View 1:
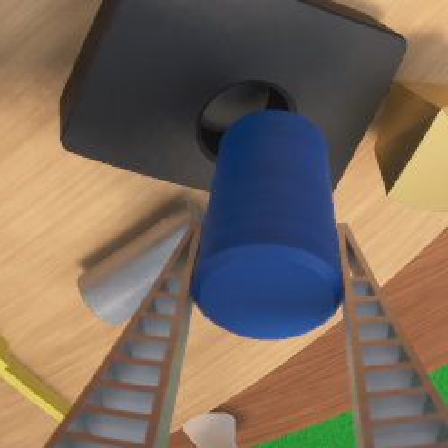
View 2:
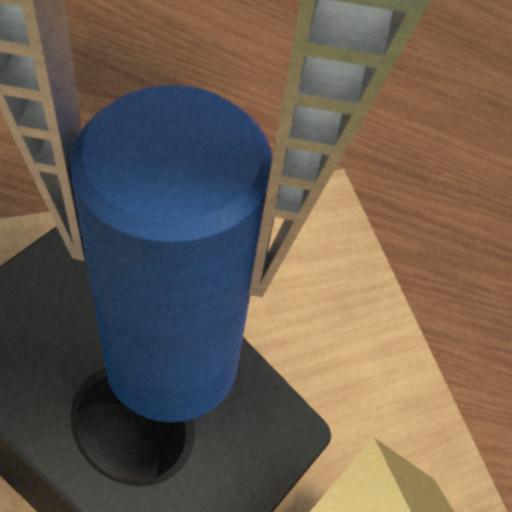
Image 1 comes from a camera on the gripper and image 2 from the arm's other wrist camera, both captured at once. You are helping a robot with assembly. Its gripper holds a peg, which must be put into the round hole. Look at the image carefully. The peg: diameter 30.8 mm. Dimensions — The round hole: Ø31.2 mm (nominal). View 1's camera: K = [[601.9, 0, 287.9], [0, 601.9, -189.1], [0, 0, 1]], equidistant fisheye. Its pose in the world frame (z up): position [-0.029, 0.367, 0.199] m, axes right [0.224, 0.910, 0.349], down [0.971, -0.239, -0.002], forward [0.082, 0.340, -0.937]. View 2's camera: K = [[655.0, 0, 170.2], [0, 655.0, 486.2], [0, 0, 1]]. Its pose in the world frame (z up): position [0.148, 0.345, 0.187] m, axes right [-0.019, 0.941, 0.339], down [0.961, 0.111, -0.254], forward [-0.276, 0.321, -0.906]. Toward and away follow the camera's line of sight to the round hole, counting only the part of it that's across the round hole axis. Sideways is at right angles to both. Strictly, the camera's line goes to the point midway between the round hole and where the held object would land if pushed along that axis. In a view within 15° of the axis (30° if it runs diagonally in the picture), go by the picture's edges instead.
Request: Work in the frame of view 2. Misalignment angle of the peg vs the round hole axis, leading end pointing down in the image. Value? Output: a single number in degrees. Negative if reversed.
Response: 5
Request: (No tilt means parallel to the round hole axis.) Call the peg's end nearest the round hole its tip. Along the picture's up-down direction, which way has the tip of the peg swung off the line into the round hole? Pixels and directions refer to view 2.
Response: Downward
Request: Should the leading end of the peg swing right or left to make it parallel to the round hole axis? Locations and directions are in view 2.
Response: Left
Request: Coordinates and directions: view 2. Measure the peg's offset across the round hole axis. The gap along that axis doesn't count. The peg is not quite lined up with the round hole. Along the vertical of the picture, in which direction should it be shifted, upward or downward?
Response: Downward
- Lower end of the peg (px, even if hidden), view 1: (273, 151)
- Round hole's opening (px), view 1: (248, 126)
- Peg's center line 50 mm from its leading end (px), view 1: (268, 264)
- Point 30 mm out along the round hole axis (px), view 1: (278, 173)
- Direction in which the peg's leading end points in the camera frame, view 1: [0.00, 0.00, 1.00]
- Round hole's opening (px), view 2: (134, 423)
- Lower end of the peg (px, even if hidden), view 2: (171, 367)
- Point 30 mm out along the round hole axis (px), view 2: (172, 378)
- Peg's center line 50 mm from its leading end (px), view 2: (171, 210)
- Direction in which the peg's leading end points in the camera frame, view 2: [0.00, 0.35, 0.94]
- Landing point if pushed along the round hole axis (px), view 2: (139, 406)
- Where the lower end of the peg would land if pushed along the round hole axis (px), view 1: (247, 113)
